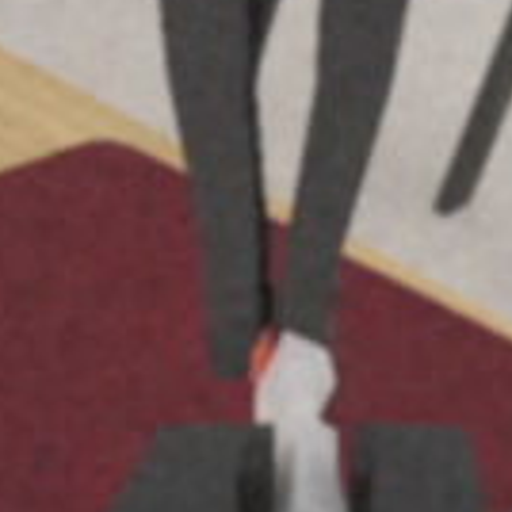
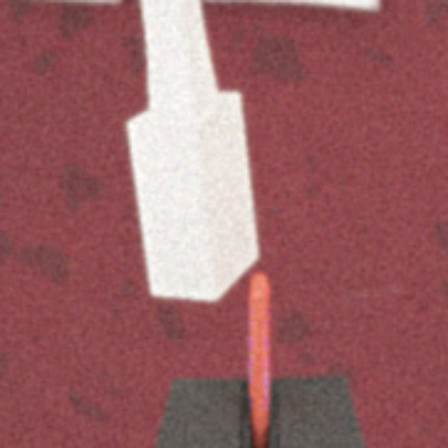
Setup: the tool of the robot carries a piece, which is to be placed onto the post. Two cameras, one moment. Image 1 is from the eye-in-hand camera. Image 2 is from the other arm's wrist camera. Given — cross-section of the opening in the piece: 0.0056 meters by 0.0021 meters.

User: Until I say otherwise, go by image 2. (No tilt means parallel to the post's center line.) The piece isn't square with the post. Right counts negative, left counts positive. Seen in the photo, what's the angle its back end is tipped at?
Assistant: 5°
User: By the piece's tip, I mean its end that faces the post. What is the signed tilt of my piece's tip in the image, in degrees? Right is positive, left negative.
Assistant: 5°
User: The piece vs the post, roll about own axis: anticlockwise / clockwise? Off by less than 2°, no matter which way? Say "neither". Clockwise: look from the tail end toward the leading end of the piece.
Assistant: Clockwise
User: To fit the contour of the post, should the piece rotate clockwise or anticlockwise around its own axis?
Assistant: Anticlockwise
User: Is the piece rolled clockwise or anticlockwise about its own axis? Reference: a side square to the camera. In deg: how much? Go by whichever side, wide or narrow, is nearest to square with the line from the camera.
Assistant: Clockwise, 28°
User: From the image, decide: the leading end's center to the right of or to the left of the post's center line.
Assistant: Left
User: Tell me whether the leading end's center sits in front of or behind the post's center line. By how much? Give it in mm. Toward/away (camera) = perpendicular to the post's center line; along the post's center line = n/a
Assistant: 0 mm
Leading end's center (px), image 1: (291,371)
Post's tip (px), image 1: (257,367)
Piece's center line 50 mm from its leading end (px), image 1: (304,483)
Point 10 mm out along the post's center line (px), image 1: (250,383)
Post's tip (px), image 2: (258,282)
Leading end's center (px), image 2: (206,276)
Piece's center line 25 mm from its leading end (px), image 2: (175,37)
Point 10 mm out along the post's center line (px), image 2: (257,190)
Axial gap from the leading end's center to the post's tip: 1 mm
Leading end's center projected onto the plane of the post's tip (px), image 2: (206,282)
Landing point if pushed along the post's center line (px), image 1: (291,371)
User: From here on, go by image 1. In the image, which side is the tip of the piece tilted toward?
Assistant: Left
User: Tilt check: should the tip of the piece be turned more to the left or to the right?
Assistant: right
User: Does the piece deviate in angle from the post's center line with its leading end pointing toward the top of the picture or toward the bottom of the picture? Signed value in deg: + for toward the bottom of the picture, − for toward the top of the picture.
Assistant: -1
